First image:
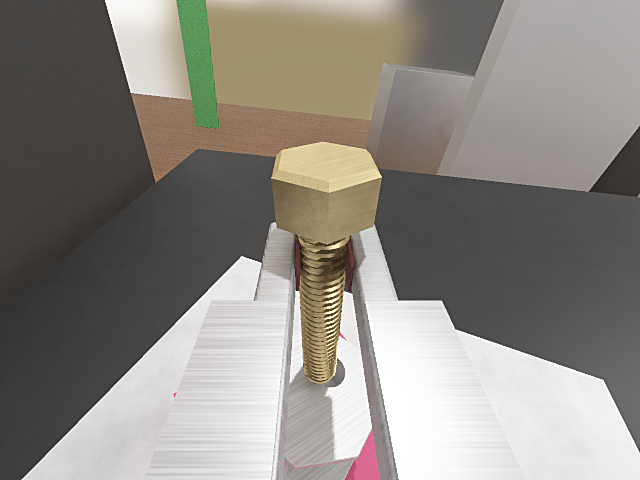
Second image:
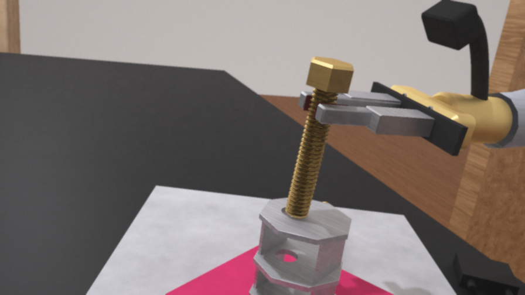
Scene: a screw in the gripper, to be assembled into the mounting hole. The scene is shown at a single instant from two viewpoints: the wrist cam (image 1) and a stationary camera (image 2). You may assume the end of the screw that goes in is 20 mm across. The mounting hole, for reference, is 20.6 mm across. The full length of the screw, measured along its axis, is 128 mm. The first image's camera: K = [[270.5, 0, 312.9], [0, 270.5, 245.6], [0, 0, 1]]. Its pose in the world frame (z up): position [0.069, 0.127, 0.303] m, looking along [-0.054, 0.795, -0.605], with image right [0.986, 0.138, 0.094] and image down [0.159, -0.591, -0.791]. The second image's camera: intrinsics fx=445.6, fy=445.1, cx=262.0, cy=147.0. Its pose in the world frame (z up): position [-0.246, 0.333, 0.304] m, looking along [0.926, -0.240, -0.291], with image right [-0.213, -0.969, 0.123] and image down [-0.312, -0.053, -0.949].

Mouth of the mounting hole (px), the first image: (328, 370)
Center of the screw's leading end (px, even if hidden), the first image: (319, 368)
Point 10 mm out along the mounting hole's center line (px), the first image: (330, 361)
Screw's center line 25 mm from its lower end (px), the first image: (320, 345)
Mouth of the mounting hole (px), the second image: (293, 211)
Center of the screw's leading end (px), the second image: (296, 212)
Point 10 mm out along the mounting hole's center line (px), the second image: (294, 201)
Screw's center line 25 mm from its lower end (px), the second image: (302, 186)
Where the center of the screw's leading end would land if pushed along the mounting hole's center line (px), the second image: (296, 215)
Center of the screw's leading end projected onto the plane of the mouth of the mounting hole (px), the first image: (318, 370)
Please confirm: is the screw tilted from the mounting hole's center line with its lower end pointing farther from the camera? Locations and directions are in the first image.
Yes
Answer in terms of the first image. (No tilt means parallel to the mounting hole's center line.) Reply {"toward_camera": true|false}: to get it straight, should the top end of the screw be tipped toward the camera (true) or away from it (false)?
{"toward_camera": false}
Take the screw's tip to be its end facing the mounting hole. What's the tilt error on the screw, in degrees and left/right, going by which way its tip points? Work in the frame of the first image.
5° right
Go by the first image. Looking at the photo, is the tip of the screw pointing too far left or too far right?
It's pointing too far right.
